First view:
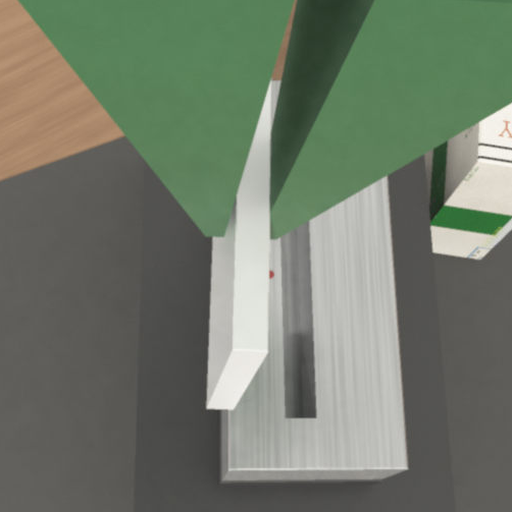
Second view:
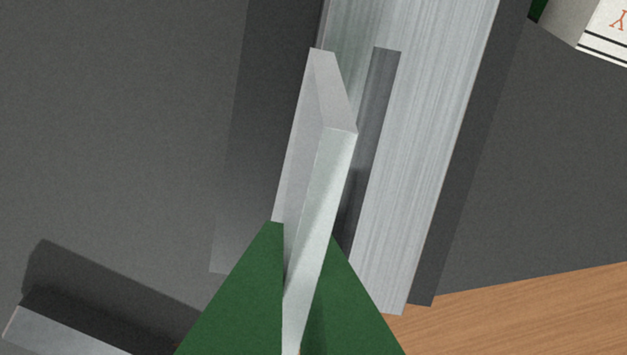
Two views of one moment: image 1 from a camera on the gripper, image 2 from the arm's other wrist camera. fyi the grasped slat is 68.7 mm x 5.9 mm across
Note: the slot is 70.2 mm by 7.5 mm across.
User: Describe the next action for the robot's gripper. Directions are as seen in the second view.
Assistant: Swing the grasped slat's tail end 2° left, pivoting on its leading end. Shift the grasped slat 17.9 mm right and 4.2 mm away from the camera. Then guide it straight in.
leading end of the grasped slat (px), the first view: (224, 262)
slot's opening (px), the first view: (296, 275)
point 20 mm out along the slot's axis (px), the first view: (307, 249)
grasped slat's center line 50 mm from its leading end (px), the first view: (250, 176)
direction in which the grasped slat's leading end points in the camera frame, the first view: [-0.13, 0.36, 0.92]
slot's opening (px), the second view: (358, 170)
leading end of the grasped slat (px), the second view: (292, 175)
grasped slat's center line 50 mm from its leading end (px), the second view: (295, 282)
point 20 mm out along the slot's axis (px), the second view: (363, 202)
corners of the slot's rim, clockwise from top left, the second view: (373, 46), (401, 51), (344, 275), (320, 271)
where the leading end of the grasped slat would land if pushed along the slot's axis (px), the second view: (293, 159)
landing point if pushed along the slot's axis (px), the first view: (222, 275)
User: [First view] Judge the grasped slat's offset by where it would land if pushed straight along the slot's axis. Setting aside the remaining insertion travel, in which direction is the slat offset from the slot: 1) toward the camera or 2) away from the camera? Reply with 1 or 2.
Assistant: 1
